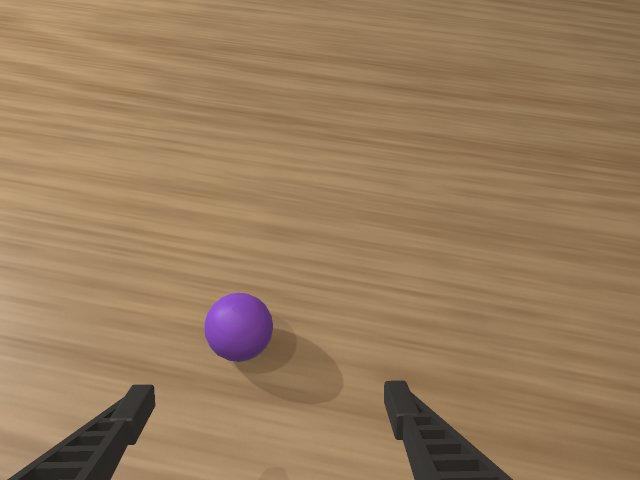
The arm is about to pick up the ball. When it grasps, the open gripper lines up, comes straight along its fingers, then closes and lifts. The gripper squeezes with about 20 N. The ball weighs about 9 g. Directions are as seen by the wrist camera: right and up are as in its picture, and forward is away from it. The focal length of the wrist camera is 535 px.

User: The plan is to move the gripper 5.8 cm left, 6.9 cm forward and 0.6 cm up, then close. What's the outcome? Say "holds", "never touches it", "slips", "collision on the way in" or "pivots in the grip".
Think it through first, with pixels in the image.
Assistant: Open fingertips: (73, 336) and (236, 334)
Their height above the table: 1.5 cm
Way in: a finger hits the ball at (235, 342).
Answer: collision on the way in

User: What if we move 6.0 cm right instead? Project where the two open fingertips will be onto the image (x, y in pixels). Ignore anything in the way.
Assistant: (345, 395) and (571, 392)

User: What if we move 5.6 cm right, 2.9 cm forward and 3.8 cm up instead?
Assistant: (331, 268) and (524, 266)
